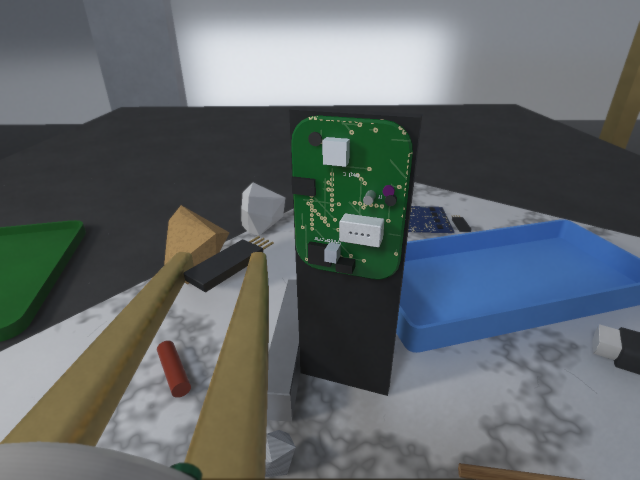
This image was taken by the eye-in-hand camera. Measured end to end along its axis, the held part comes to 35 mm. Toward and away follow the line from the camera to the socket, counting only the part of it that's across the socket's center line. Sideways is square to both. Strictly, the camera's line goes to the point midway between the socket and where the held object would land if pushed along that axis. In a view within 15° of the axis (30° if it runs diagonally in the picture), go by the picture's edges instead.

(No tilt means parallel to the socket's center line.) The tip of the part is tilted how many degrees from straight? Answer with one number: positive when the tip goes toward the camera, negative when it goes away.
+12.4°
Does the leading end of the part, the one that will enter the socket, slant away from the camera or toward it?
toward
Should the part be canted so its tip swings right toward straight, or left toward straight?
Left
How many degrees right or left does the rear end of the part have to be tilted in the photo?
15.5° right.
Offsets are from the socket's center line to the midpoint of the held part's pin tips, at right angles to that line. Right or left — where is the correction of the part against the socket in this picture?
Right
